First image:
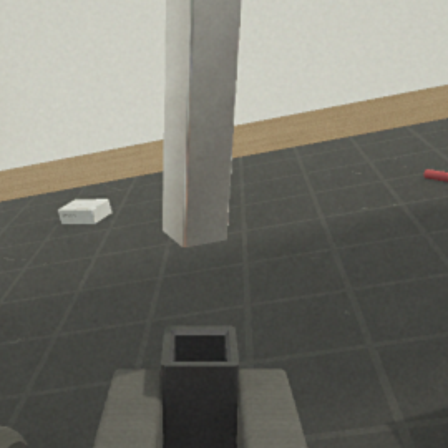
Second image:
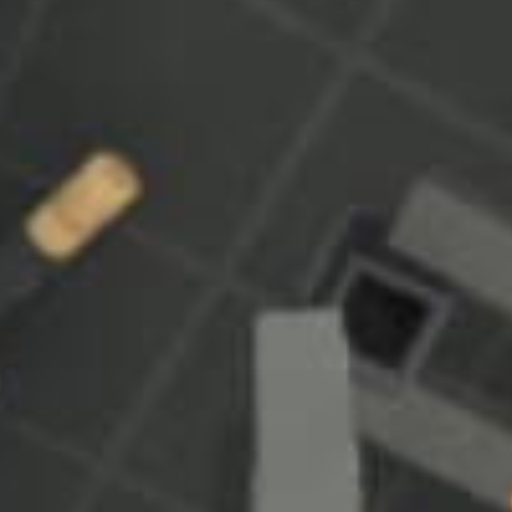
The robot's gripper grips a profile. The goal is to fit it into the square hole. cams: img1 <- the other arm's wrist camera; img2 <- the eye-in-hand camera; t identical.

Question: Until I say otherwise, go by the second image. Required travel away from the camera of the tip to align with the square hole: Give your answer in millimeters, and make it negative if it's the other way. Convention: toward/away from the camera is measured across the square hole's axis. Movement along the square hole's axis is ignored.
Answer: 3.2
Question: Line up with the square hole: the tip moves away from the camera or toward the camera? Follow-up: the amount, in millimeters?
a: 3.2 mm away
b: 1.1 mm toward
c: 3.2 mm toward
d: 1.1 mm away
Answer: a
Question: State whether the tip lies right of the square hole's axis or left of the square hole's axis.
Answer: left
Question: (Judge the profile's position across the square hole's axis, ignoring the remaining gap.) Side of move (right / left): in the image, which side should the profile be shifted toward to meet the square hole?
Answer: Right
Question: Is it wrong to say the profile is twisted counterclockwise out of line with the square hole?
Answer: No
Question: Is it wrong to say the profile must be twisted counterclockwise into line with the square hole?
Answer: Yes
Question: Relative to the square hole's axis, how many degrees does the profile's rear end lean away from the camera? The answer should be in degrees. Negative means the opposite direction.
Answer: -1
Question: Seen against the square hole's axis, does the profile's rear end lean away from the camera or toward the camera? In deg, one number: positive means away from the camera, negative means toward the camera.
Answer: -1
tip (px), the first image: (194, 234)
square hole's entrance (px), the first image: (199, 344)
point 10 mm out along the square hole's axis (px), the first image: (199, 300)
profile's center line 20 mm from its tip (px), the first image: (198, 136)
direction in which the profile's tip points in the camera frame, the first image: [-0.04, 0.91, 0.42]
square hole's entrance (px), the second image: (379, 325)
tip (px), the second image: (302, 350)
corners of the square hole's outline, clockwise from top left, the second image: (362, 274), (432, 309), (396, 374), (326, 341)
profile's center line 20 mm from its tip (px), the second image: (304, 407)
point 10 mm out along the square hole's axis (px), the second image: (379, 351)
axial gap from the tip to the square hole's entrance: 19.6 mm
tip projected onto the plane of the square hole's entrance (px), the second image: (307, 299)
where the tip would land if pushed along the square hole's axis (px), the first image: (194, 319)
